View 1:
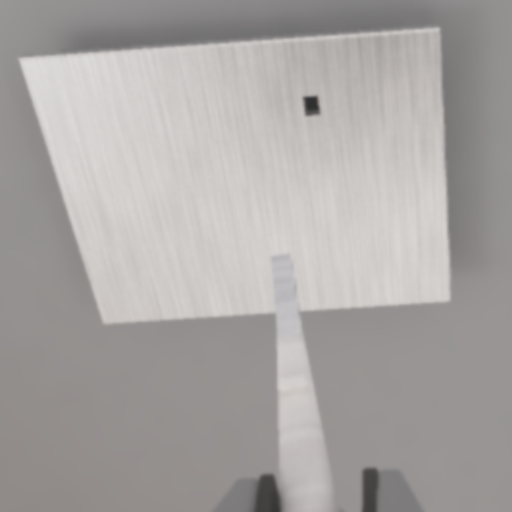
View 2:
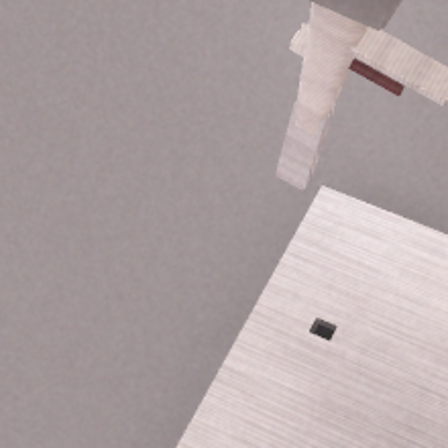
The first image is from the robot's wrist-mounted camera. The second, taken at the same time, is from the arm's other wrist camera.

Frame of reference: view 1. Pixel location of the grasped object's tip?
(282, 263)
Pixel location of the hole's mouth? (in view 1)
(311, 106)
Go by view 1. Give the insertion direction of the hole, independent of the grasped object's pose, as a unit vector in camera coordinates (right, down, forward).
[-0.02, -0.51, 0.86]
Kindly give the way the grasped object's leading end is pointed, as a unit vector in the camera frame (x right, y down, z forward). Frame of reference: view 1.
[-0.18, -0.69, 0.70]
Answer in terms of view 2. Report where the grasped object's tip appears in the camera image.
(294, 175)
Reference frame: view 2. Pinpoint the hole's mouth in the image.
(323, 328)
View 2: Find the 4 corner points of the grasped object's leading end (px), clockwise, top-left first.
(285, 159), (313, 174), (302, 191), (275, 175)
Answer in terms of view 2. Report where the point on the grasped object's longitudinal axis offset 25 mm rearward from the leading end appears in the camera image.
(335, 34)
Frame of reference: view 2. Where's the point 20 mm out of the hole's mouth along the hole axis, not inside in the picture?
(307, 277)
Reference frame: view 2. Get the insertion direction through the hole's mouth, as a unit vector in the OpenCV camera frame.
[0.05, 0.34, 0.94]
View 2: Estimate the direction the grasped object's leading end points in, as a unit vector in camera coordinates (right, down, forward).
[-0.24, 0.36, 0.90]
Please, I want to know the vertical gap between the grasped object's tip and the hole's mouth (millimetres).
51 mm
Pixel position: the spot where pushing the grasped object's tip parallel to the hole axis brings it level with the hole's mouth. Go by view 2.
(338, 335)
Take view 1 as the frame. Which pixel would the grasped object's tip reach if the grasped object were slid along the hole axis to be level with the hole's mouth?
(313, 120)
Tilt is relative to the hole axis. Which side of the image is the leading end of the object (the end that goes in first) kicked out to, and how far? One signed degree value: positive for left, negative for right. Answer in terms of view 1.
13.0°
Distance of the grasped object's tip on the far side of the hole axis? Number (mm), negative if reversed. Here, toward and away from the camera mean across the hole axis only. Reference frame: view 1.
3
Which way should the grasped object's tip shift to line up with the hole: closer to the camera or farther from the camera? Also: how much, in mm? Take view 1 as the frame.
Closer, 3 mm
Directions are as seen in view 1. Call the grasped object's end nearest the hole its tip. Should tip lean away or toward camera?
away
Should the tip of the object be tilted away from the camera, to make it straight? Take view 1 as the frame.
Yes
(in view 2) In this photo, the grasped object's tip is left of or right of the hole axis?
Right
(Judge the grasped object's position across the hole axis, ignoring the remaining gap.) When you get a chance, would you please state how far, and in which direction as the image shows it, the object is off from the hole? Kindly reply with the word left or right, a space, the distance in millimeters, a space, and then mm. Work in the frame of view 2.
right 2 mm
